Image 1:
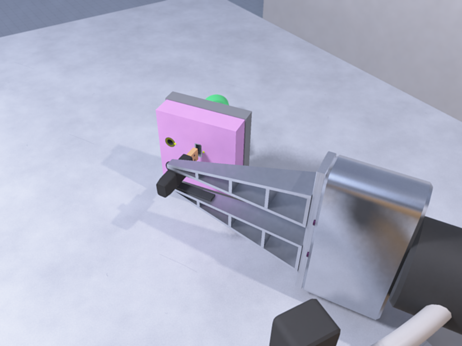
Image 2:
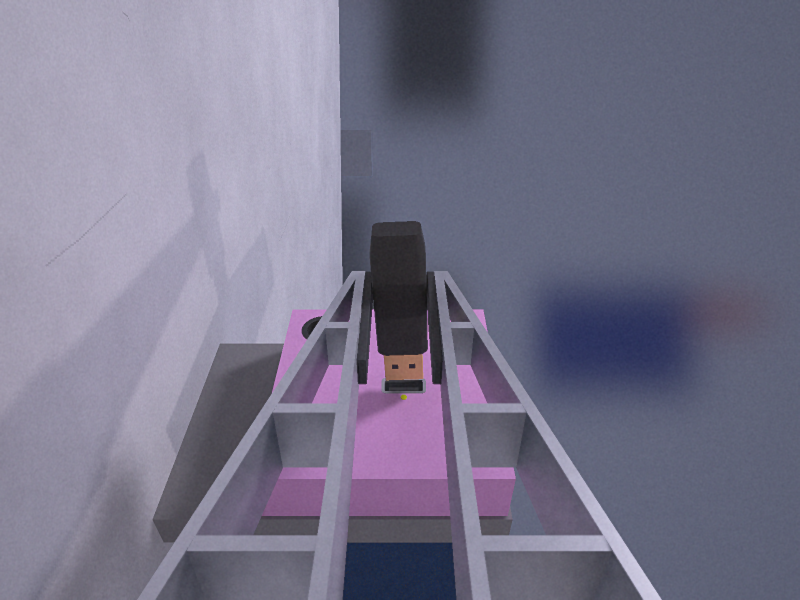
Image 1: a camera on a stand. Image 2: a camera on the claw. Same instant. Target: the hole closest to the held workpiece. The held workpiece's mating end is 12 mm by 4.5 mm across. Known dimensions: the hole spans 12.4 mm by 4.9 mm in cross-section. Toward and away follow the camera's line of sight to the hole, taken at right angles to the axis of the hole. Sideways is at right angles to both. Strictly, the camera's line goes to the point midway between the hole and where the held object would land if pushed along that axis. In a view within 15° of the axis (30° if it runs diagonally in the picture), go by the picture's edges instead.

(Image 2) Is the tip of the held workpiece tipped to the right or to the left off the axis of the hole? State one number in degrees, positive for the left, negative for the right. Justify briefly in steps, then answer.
Tip at [404, 375]
50 mm back along its center line: [396, 234]
If it were straight, that would be at [405, 241]
The difference has a component of 8.8 px to the left
At about 3.76 px/mm, that's 8.8 / 3.76 = 2.3 mm
Its tail end leans asin(2.3 / 50) = 3° that way, so its tip points to the right
Final answer: -3

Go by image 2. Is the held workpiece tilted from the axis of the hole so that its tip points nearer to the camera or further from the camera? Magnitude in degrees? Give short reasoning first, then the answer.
If it were straight, the held workpiece would be seen about 44° from end-on
It's seen about 49° from end-on
Its tail end leans 49 - 44 = 5° further from the camera, so its tip points nearer to the camera
Final answer: Nearer, 5 degrees
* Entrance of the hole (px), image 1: [198, 150]
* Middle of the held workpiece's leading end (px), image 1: [195, 153]
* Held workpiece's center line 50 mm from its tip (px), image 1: [162, 189]
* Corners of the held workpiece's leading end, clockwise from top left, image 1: [193, 147], [197, 148], [198, 159], [194, 157]
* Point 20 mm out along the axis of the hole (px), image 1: [187, 163]
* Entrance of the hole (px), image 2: [403, 385]
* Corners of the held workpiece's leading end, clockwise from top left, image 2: [385, 371], [423, 370], [423, 379], [385, 380]
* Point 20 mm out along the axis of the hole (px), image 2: [404, 339]
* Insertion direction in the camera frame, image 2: [0.00, 0.79, 0.61]
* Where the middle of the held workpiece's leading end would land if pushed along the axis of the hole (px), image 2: [404, 385]
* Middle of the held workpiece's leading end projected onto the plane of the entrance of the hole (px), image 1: [198, 150]

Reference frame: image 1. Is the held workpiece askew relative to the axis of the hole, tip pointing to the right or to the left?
Right
